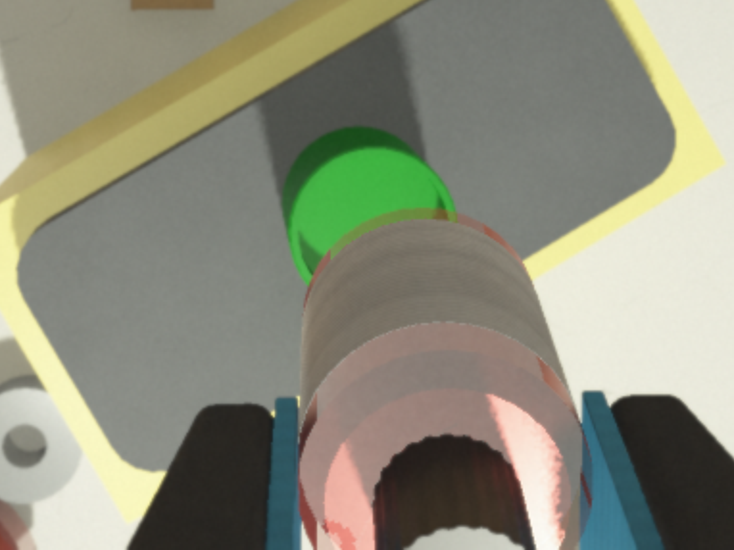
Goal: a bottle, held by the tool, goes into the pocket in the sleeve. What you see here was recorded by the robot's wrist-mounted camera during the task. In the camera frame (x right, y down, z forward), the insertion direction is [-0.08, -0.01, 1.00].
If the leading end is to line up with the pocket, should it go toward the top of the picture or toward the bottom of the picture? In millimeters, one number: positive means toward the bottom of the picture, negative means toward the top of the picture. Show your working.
Leading end at (419, 310), pocket at (374, 231)
Gap along the axis ≈ 89.7 mm
Pushed straight in, it lands at (343, 174)
Its miss has a component of 57.8 px toward the top of the picture
Scale that way ≈ 6.49 px/mm
Offset = 57.8 / 6.49 = 8.9 mm
So: 8.9

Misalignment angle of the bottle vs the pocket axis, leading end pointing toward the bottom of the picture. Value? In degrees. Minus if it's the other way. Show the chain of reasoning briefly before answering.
Leading end at (419, 310)
30 mm back along its center line: (444, 478)
If it were straight, that would be at (471, 404)
The difference has a component of 75.4 px toward the bottom of the picture
At about 13.37 px/mm, that's 75.4 / 13.37 = 5.6 mm
Its tail end leans asin(5.6 / 30) = 11° that way, so its leading end points toward the top of the picture
So: -11

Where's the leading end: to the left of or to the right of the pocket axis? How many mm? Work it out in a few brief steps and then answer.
Leading end at (419, 310), pocket at (374, 231)
Gap along the axis ≈ 89.7 mm
Pushed straight in, it lands at (343, 174)
Its miss has a component of 30.6 px to the left
Scale that way ≈ 6.47 px/mm
Offset = 30.6 / 6.47 = 4.7 mm
So: 4.7 mm left

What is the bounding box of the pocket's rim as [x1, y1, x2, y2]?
[298, 156, 448, 306]

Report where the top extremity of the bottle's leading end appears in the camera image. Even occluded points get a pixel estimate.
(420, 220)

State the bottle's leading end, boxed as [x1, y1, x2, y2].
[325, 221, 513, 397]
